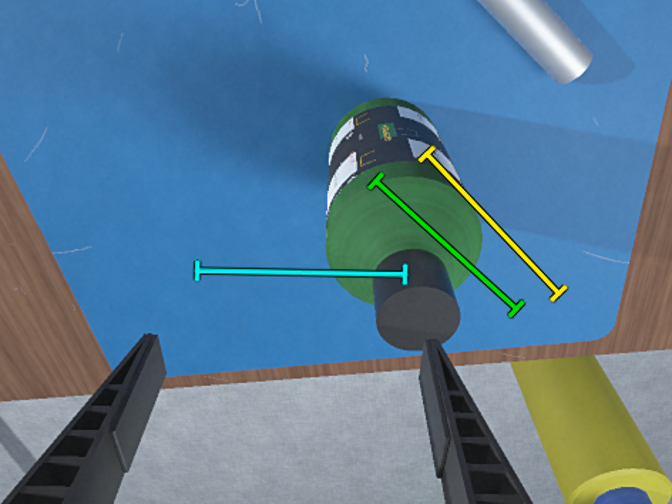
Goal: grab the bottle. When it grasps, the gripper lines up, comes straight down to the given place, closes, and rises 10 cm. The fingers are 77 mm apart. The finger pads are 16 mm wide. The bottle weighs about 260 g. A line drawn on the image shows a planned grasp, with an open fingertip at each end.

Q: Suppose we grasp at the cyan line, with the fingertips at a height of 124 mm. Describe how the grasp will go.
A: A finger hits the bottle on the way in.
